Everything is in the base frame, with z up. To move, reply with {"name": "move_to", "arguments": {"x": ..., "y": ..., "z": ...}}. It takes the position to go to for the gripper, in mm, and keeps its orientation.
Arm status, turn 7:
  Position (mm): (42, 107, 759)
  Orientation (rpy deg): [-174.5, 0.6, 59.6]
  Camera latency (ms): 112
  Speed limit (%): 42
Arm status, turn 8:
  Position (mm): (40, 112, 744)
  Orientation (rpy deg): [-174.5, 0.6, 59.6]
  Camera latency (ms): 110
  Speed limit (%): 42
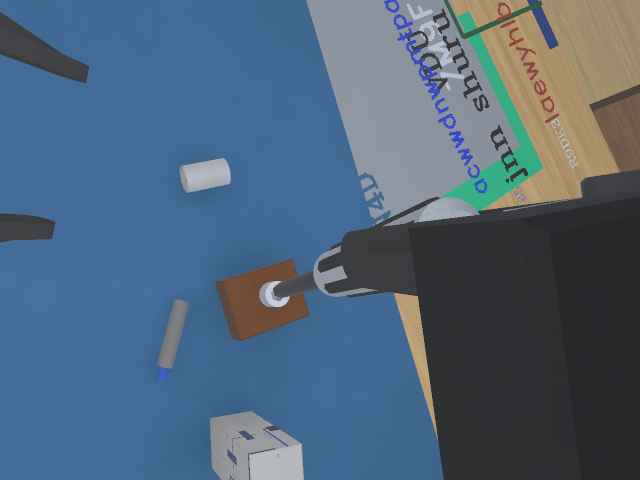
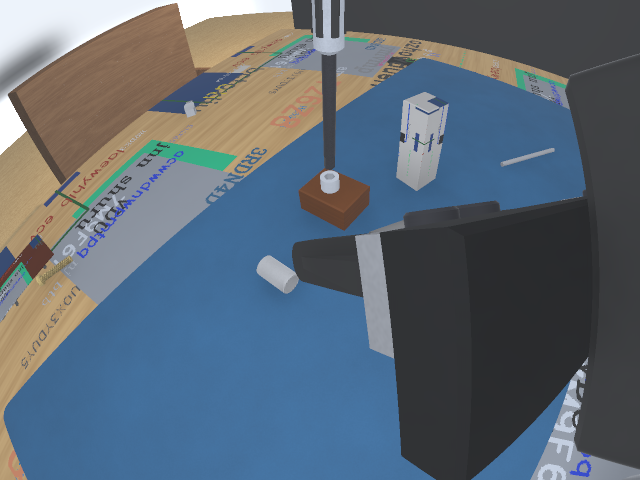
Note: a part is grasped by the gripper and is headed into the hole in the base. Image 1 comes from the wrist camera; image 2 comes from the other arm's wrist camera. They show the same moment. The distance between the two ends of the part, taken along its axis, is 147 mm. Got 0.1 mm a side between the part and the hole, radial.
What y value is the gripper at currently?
112 mm
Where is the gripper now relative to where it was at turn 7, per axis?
(-2, 5, -15)
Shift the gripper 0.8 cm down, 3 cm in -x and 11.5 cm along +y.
{"name": "move_to", "arguments": {"x": 10, "y": 227, "z": 736}}
